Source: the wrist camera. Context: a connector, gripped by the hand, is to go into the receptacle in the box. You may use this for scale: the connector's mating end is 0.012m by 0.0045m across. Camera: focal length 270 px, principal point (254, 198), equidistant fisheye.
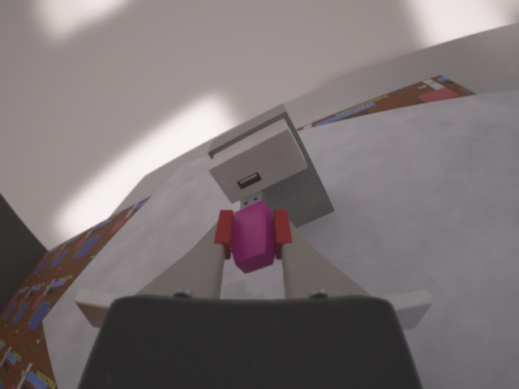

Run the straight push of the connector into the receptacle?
Not yet. Swing the connector's back end 8° closer to the camera, pivoting on its tip. Move the connector 2.2 mm left and 4.4 mm closer to the camera. Then guide it straight in.

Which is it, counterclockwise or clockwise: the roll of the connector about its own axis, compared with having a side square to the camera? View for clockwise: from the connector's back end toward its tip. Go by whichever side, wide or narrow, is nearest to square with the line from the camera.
counterclockwise

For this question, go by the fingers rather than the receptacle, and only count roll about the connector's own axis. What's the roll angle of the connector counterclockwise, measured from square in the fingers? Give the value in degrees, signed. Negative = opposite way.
29
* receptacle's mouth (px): (249, 180)
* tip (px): (252, 196)
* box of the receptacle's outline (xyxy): [236, 171, 262, 189]
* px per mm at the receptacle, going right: 1.9
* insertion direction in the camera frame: [0.01, -0.52, 0.86]
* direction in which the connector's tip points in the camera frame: [-0.02, -0.63, 0.78]
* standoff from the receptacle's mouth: 8.5 mm
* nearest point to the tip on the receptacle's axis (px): (248, 188)
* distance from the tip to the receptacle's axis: 5.0 mm
